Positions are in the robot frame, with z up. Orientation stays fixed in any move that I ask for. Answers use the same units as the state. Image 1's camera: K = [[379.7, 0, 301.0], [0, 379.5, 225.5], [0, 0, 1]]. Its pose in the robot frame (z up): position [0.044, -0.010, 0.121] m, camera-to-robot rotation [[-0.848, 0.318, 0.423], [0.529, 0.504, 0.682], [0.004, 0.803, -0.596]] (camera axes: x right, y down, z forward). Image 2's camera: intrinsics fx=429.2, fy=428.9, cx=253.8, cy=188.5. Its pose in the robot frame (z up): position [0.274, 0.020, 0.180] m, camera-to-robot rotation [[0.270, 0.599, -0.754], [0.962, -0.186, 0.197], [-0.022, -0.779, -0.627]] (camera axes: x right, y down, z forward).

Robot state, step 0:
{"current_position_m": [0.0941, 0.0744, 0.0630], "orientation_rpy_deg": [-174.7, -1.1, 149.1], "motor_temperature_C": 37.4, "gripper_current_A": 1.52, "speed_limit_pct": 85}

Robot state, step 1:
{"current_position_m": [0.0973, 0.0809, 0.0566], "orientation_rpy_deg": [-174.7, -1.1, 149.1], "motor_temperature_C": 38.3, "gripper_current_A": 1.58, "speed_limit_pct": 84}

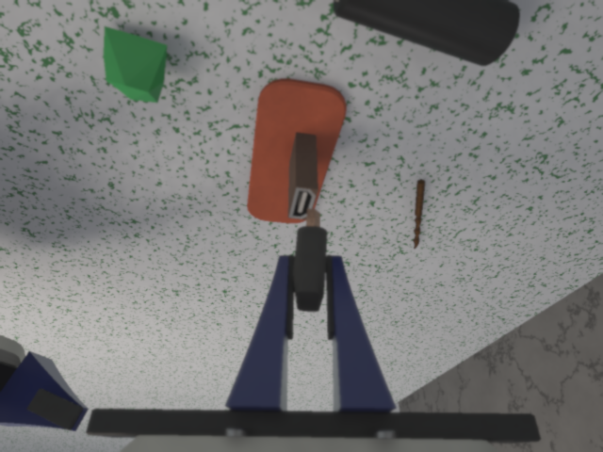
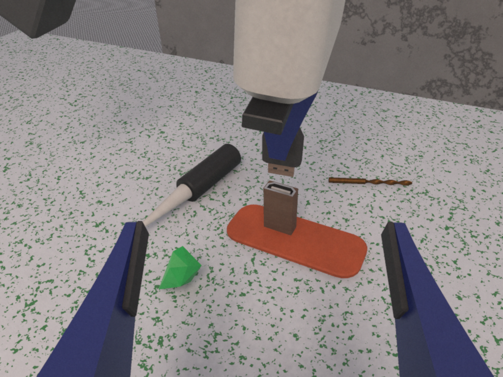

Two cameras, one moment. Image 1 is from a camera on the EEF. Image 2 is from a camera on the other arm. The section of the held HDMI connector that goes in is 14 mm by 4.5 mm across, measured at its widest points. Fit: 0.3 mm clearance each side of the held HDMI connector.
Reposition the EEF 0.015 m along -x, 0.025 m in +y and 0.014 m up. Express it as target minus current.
[-0.0150, 0.0250, 0.0140]
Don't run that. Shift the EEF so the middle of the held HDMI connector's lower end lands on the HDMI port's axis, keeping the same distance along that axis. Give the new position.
[0.1010, 0.0795, 0.0566]
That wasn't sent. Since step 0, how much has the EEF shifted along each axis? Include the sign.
[0.0032, 0.0065, -0.0064]
